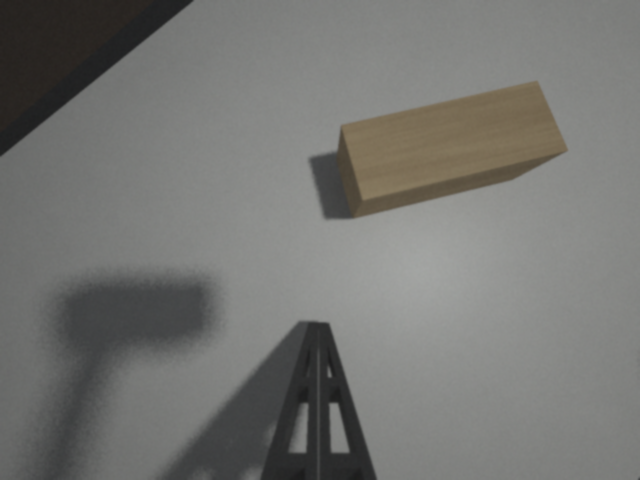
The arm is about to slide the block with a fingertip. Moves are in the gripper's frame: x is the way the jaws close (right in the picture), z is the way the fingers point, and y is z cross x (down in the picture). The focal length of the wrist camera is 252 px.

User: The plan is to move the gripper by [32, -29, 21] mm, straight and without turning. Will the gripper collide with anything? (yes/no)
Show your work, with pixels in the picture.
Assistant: Path of the gripper's tip: [318, 329] to [389, 247]
Height above the table: 8 mm to 8 mm
Nothing is in the way.
Answer: no
